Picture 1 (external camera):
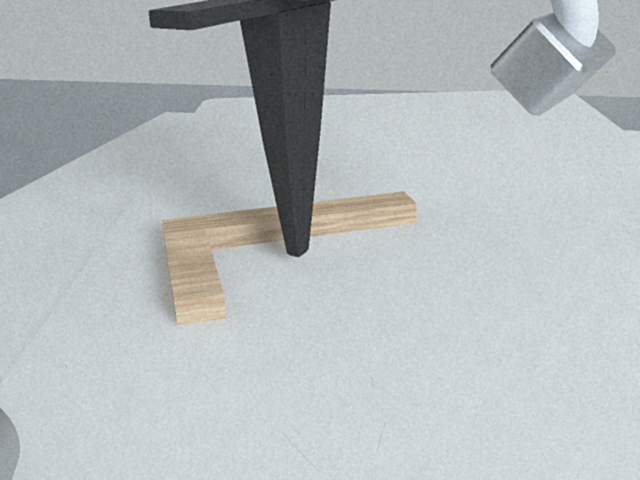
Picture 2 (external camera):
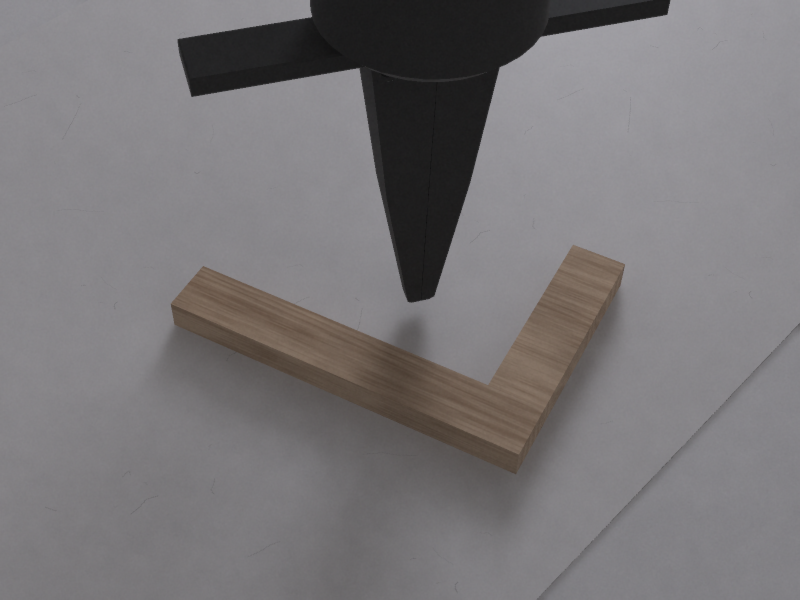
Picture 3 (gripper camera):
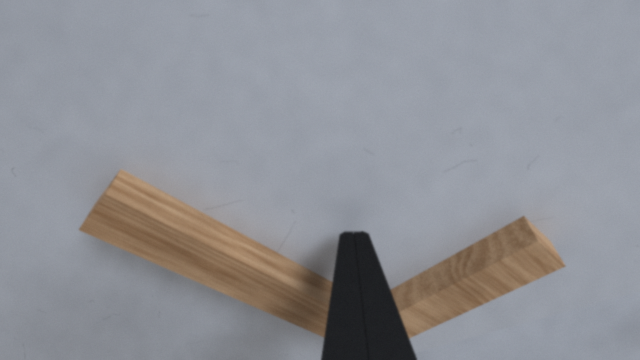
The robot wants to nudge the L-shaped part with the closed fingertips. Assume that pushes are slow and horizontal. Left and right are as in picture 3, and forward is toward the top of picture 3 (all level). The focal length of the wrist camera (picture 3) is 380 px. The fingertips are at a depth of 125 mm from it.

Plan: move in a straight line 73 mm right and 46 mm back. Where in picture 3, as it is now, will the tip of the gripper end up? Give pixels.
(524, 308)

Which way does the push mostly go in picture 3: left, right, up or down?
right

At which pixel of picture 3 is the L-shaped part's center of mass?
(337, 283)

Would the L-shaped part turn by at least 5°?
Yes.
